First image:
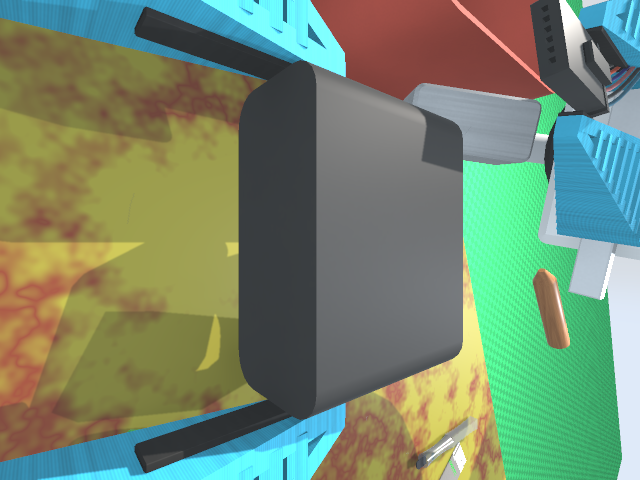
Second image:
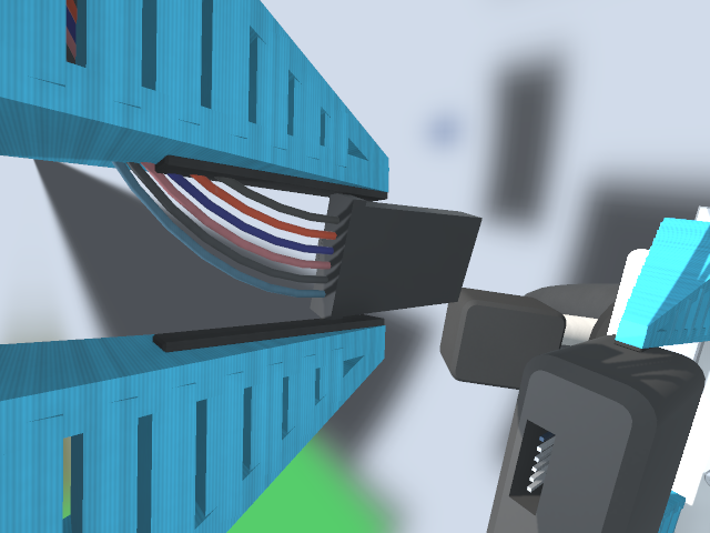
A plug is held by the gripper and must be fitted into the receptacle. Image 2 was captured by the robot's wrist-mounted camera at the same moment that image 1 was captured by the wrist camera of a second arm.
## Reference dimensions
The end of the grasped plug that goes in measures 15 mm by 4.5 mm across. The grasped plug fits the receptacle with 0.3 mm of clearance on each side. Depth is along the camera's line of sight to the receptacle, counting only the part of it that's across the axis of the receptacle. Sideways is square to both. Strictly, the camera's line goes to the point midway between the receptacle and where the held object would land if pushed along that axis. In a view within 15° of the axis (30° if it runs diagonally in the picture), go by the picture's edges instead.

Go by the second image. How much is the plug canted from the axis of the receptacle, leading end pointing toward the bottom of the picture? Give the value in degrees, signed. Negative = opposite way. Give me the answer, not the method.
-1

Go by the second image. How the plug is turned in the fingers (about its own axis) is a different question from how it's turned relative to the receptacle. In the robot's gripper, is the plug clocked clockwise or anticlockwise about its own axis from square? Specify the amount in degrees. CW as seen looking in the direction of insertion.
Clockwise, 18 degrees

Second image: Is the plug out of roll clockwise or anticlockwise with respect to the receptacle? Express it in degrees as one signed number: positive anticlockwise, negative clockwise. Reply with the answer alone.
-7
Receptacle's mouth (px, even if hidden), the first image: (439,225)
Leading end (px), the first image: (548,34)
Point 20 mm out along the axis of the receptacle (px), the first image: (487,227)
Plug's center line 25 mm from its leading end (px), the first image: (587,79)
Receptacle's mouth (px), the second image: (531,467)
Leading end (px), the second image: (460,257)
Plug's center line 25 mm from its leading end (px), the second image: (345,258)
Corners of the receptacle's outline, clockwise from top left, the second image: (527,419), (555,435), (535,516), (508,496)
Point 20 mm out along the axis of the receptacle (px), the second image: (462,512)
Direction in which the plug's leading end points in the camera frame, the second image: [0.78, -0.02, 0.62]
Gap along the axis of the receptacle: 10.1 mm
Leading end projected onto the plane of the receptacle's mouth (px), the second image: (492,258)
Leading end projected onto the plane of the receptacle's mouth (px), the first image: (525,10)

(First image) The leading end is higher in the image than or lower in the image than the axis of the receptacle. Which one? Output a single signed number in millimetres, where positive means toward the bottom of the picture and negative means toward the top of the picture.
-37.0

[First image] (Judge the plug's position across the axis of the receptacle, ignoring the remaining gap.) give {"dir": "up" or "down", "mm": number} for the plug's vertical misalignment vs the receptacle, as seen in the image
{"dir": "up", "mm": 37.0}
